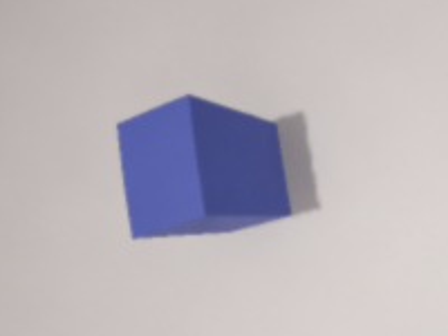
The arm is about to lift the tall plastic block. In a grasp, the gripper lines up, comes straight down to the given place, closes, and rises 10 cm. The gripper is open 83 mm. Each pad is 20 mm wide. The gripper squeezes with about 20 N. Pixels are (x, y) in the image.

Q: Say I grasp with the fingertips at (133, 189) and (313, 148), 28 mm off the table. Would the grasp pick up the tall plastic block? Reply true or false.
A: true
